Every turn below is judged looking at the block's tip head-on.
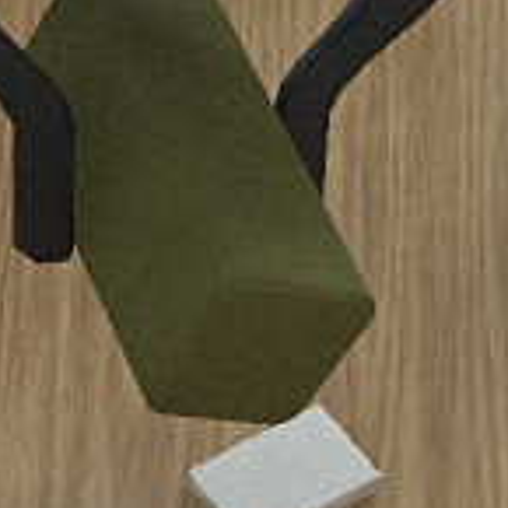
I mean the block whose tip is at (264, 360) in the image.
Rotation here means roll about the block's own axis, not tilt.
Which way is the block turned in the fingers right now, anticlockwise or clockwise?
Clockwise
